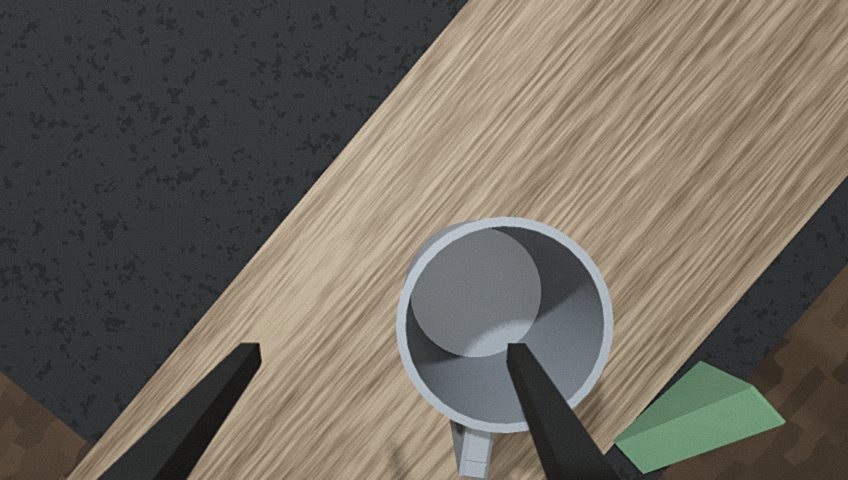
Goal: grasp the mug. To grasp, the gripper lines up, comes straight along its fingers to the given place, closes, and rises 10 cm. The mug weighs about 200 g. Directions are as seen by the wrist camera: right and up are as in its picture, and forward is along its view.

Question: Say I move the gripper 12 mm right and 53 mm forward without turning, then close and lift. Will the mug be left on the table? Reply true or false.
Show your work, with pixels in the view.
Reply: Open fingertips: (343, 314) and (507, 315)
Their height above the table: 59 mm
Way in: clear.
The fingers overlap it by 21 mm from their tips.
Width at the pads: 4 mm
Once gripped, the pads press on it head-on.
Weight: about 200 g
Center of mass: (482, 313)
The pads can hold that.
Answer: false

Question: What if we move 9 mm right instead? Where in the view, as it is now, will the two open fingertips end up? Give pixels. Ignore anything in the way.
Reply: (293, 352) and (538, 352)

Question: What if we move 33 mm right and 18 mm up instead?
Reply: (375, 288) and (621, 289)

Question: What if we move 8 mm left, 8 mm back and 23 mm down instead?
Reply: (216, 448) and (484, 448)
